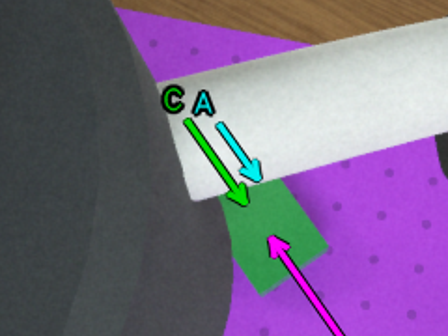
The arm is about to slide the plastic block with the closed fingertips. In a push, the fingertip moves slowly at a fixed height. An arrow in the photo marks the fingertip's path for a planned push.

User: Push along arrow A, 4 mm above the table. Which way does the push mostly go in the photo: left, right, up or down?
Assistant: down

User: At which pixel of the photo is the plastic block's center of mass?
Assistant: (259, 222)

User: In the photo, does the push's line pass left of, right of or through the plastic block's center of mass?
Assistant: Right of it

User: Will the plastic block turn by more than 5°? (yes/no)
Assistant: yes
